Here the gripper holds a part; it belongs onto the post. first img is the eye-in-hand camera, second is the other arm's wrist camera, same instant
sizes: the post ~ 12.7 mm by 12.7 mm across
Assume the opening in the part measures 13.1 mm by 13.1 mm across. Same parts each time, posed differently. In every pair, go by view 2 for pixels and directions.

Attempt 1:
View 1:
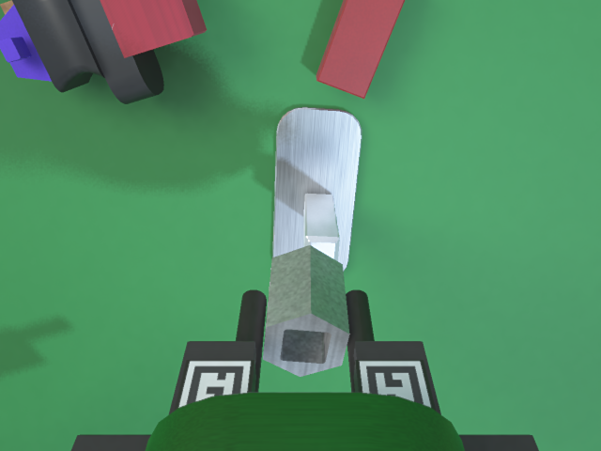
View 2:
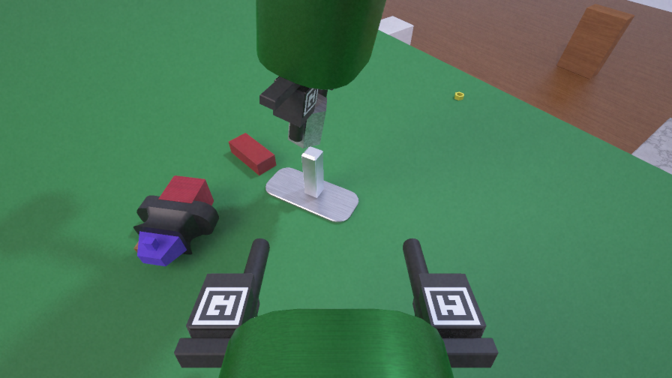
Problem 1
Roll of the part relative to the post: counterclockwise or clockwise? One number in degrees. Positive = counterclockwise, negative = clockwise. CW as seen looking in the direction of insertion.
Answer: -4
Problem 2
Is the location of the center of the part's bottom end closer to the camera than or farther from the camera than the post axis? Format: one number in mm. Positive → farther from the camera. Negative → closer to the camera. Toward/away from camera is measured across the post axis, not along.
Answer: -4
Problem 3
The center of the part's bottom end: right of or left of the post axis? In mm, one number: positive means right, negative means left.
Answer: -5
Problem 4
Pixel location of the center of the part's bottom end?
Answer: [304, 135]
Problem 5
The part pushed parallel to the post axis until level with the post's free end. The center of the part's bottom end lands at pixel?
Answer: [306, 155]
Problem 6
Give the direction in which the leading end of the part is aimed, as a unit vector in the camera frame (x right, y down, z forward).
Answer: [-0.17, 0.60, 0.78]

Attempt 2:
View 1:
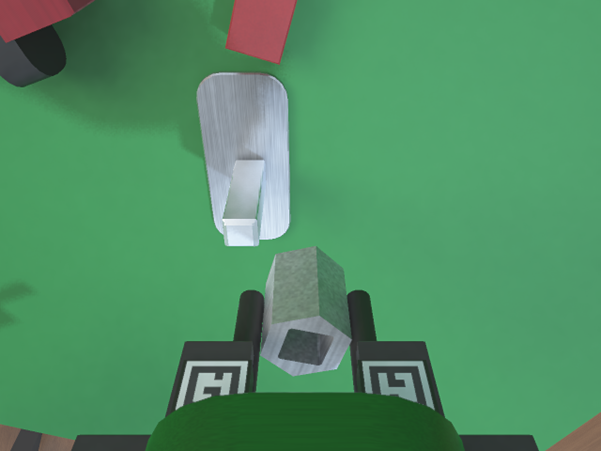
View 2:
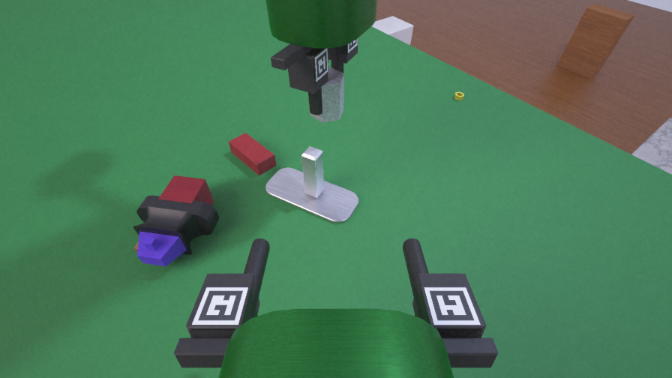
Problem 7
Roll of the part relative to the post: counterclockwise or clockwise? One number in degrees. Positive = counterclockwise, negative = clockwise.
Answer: -16
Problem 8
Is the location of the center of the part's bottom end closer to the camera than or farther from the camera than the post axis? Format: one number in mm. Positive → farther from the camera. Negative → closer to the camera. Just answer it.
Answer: 20
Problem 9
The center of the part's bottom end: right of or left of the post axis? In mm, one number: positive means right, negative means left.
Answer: 12
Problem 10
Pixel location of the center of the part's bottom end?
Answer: [327, 113]
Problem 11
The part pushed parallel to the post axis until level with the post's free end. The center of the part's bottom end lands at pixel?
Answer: [327, 135]
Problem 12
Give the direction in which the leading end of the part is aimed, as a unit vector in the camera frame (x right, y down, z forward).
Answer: [0.00, 0.68, 0.73]

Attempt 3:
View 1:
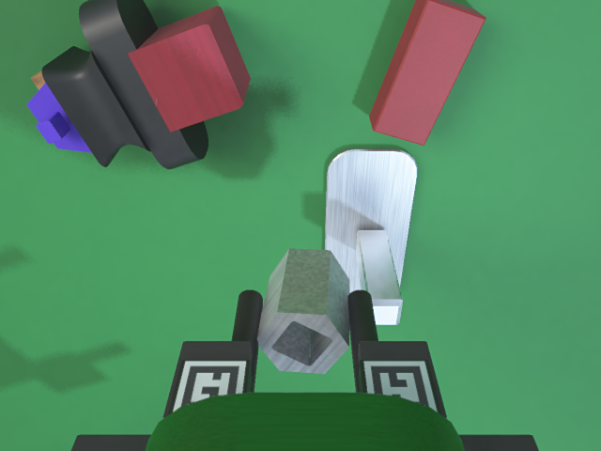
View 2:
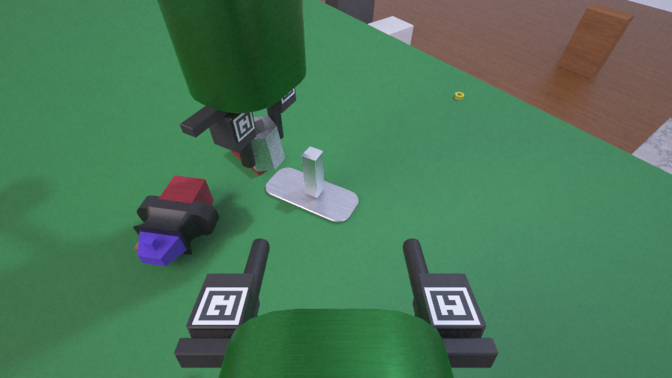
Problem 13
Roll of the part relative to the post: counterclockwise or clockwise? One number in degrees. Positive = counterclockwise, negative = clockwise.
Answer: -30
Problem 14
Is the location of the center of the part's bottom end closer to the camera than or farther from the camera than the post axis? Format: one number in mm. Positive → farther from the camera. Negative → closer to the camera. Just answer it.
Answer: -8
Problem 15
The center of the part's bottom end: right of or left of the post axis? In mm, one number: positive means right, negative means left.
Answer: -34
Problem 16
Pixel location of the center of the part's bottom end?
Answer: [267, 159]
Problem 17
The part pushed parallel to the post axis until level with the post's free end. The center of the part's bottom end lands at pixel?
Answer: [268, 163]
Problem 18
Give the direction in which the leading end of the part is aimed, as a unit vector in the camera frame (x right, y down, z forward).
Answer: [0.07, 0.63, 0.78]
